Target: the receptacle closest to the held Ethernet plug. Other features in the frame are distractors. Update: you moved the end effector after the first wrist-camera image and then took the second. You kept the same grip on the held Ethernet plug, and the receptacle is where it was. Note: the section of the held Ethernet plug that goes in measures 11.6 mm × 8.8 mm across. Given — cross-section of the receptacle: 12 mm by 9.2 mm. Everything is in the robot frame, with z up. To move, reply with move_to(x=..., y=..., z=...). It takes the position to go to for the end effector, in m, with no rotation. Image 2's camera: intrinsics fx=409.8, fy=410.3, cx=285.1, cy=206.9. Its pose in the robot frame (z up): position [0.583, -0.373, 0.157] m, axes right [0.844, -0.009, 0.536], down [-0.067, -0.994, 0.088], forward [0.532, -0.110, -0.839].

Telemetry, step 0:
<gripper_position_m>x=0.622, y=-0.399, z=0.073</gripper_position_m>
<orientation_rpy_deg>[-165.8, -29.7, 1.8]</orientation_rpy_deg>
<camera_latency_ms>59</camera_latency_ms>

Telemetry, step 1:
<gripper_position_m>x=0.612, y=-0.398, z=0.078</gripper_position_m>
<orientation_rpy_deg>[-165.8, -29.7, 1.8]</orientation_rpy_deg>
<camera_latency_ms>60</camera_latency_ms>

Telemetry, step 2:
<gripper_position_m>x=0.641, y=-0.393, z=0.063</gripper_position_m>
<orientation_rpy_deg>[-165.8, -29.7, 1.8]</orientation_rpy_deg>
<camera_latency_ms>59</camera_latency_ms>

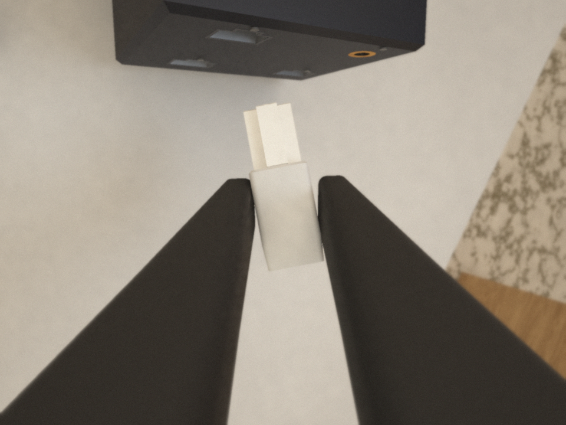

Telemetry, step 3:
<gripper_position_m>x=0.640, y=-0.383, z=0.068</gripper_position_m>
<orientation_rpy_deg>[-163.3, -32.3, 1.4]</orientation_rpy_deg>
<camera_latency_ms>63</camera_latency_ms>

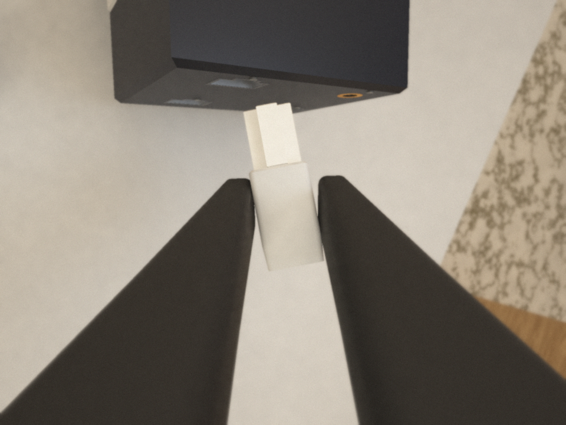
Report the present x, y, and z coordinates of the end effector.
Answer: x=0.640, y=-0.383, z=0.068
